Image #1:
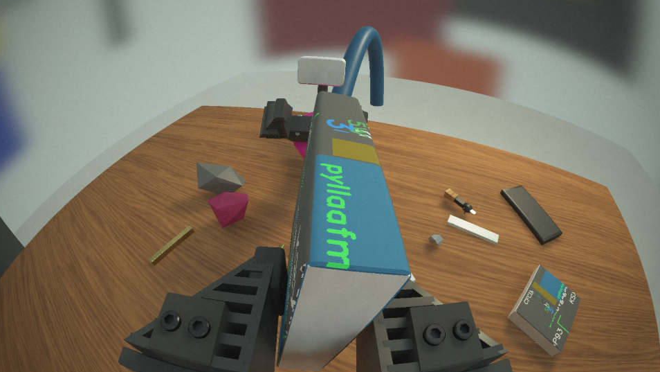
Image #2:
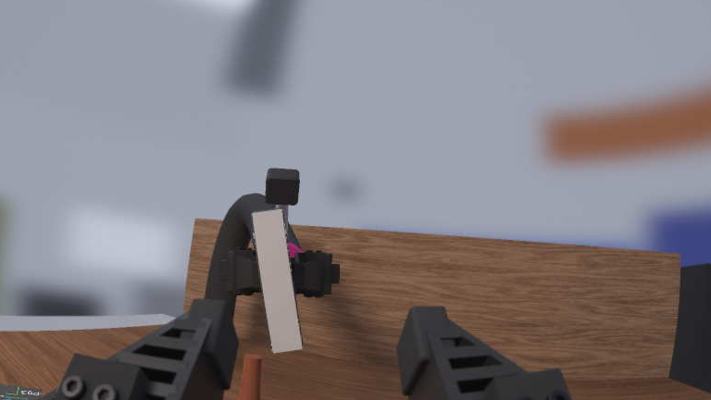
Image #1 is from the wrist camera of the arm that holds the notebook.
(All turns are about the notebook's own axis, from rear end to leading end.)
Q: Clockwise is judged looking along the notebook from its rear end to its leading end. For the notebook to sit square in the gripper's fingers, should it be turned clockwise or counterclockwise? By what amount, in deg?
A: 10° counterclockwise
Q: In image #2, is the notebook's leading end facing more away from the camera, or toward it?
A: toward
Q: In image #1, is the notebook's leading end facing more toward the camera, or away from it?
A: away
